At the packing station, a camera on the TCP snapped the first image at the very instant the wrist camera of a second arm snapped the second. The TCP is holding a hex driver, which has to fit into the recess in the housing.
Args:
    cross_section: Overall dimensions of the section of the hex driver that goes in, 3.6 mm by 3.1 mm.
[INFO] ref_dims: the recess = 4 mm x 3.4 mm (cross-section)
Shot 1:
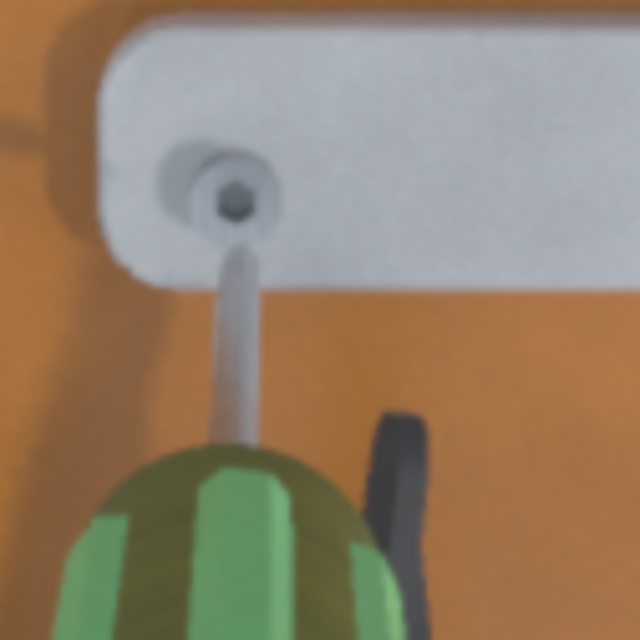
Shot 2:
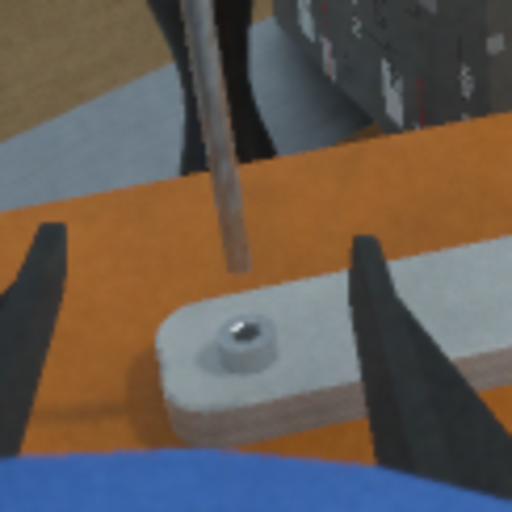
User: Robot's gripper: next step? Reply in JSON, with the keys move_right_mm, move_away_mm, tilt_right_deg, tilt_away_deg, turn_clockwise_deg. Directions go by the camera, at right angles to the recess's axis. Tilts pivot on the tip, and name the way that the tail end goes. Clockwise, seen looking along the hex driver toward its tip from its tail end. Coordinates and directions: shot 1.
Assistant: {"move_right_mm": -0.6, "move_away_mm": -1.9, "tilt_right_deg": 0, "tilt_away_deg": 0, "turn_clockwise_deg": -15}
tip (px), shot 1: (240, 262)
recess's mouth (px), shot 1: (235, 204)
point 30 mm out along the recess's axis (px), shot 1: (230, 303)
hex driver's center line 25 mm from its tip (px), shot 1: (236, 354)
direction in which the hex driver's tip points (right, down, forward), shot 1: [0.00, -0.20, 0.98]
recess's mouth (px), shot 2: (245, 332)
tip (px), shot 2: (239, 268)
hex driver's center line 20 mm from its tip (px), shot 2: (218, 136)
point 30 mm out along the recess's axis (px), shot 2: (214, 143)
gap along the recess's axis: 12 mm
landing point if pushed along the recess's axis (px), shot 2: (251, 339)
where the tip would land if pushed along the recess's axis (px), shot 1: (241, 225)
